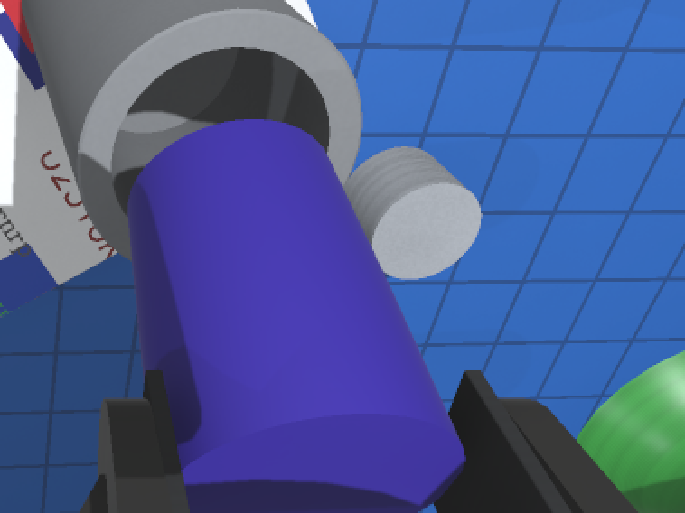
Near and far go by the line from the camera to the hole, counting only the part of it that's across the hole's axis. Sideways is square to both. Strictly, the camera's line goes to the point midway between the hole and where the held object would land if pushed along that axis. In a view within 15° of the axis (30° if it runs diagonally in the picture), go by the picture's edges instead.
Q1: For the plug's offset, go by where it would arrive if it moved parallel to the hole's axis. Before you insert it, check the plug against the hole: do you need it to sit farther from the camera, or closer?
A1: Closer

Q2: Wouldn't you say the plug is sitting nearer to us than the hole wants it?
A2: No

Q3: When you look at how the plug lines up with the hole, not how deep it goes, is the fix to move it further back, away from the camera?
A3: No

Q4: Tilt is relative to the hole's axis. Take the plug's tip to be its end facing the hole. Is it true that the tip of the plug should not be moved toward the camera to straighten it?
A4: Yes

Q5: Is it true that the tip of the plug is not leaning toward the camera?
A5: No

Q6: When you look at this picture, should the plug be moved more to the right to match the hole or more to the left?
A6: right

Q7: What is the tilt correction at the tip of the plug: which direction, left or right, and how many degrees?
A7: Left, 11°

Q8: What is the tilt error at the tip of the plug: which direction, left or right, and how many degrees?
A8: Right, 11°

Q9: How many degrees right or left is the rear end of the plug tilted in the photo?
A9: 11° left.
